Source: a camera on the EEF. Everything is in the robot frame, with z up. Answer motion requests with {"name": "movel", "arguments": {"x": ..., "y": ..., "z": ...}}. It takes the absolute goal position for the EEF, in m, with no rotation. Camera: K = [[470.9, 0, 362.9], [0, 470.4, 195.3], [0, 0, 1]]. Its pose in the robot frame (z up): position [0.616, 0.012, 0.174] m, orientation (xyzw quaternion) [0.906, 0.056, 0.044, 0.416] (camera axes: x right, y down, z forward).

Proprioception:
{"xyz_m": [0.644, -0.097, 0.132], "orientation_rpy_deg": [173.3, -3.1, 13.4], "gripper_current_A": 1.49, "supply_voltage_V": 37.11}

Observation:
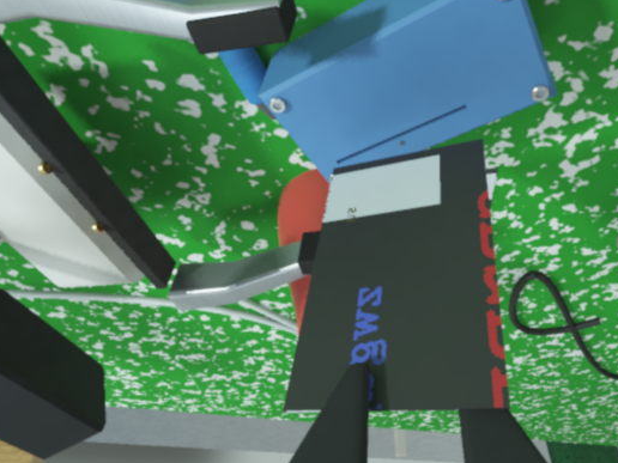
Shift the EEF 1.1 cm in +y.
{"name": "movel", "arguments": {"x": 0.644, "y": -0.086, "z": 0.132}}
